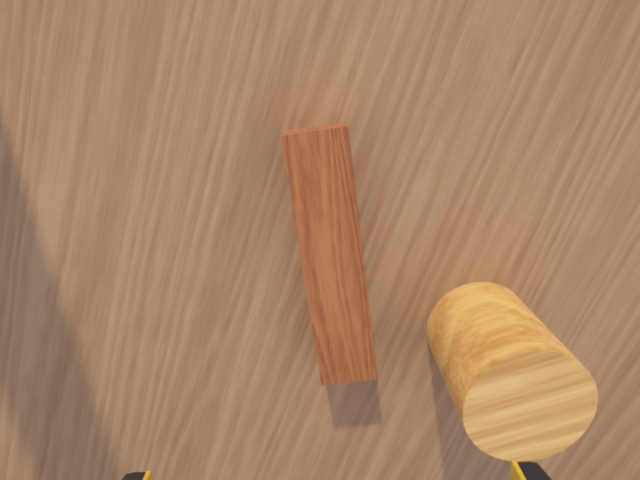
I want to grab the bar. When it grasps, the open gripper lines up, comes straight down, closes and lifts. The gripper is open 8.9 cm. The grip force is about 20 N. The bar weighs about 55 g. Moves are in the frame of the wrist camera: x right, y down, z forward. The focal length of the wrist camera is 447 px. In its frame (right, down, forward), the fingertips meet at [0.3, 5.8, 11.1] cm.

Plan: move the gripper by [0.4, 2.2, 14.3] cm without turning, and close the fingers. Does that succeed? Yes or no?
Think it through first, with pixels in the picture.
Open fingertips: [253, 383] and [410, 378]
Their height above the table: 0.7 cm
Way in: clear.
Between the pads: nothing. They close 0.7 cm to the side of it.
Answer: No

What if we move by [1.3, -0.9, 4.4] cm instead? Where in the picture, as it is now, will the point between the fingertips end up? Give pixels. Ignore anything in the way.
[364, 379]

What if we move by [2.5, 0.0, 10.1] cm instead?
[378, 362]
